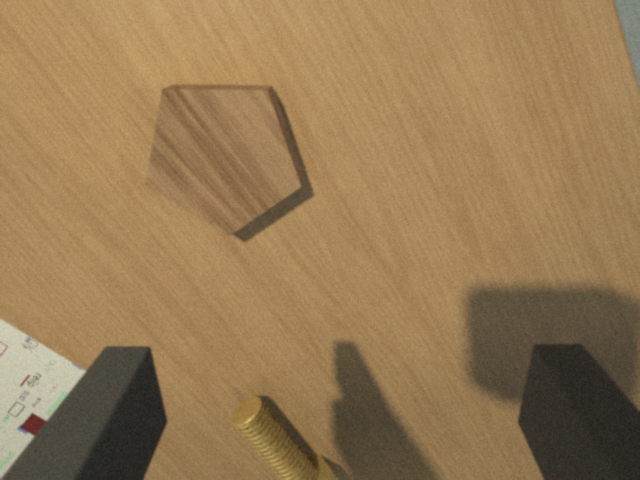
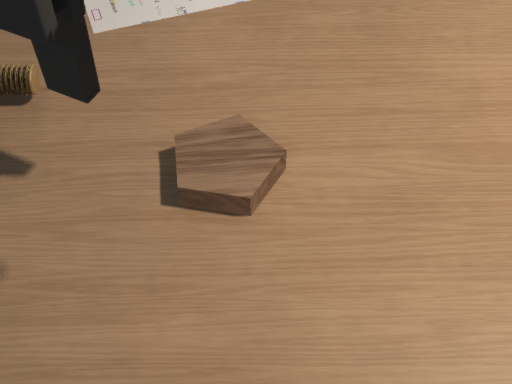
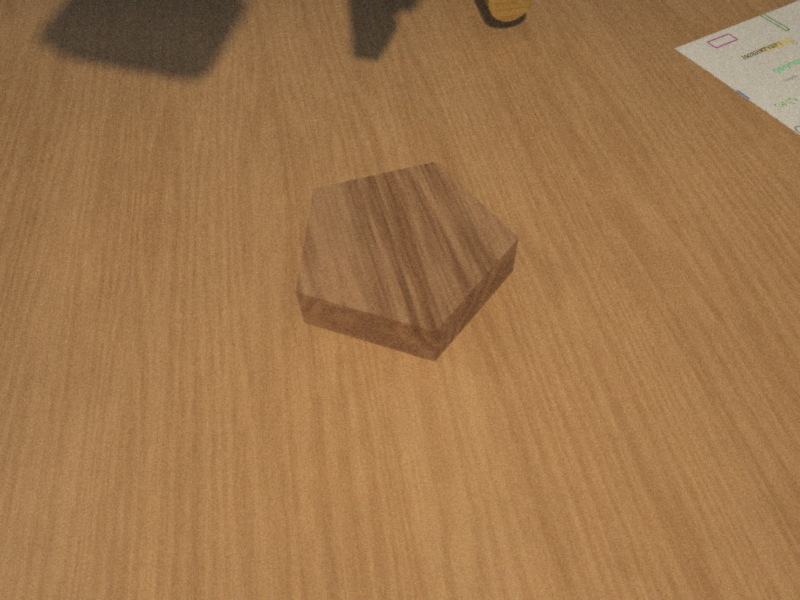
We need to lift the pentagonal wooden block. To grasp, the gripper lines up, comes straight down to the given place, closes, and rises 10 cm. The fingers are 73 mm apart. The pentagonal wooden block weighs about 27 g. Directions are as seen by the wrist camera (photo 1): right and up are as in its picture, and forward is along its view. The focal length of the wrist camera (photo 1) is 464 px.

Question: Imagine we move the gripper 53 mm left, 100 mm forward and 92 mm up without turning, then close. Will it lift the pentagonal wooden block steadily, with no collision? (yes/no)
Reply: yes

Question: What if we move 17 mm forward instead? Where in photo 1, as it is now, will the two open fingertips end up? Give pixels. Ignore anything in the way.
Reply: (184, 363) and (492, 362)
